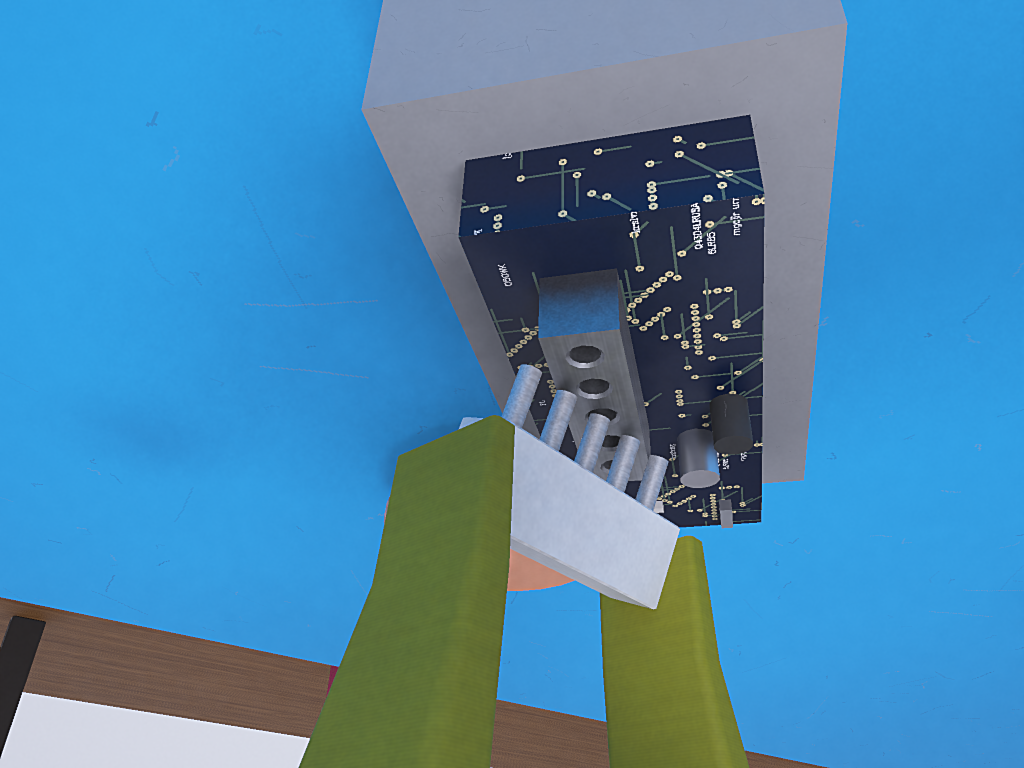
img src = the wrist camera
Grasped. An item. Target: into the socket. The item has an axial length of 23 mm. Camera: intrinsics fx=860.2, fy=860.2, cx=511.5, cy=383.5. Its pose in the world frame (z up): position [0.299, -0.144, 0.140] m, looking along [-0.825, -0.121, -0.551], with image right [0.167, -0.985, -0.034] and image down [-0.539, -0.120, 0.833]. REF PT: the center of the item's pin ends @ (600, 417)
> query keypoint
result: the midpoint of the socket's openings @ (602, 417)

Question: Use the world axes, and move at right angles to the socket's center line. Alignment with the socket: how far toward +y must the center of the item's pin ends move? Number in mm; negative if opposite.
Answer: -0.7

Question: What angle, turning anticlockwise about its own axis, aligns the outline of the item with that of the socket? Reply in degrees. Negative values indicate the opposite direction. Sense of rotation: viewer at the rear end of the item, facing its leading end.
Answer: -27.4

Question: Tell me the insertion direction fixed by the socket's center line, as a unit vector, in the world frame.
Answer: [0.00, 0.00, -1.00]

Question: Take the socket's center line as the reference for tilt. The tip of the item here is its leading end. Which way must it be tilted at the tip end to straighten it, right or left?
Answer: left

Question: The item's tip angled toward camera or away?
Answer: toward

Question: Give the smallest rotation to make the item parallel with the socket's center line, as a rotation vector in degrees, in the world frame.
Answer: [15, 18, 0]

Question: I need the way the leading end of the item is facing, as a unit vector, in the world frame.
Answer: [0.31, -0.26, -0.92]

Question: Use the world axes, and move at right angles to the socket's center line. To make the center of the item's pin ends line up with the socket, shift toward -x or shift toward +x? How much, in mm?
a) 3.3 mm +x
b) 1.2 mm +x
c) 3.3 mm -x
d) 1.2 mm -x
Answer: d

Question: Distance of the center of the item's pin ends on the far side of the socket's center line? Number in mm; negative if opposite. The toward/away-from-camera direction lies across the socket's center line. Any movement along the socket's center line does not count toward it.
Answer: -1.3

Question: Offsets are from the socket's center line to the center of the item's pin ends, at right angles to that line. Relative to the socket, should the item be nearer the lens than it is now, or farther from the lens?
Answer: Farther

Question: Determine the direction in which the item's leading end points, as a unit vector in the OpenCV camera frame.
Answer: [0.34, -0.90, 0.28]

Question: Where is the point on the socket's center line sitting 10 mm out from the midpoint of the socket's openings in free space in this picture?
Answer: (604, 477)

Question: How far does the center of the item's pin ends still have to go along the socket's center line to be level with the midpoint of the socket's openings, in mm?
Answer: 0.8 mm
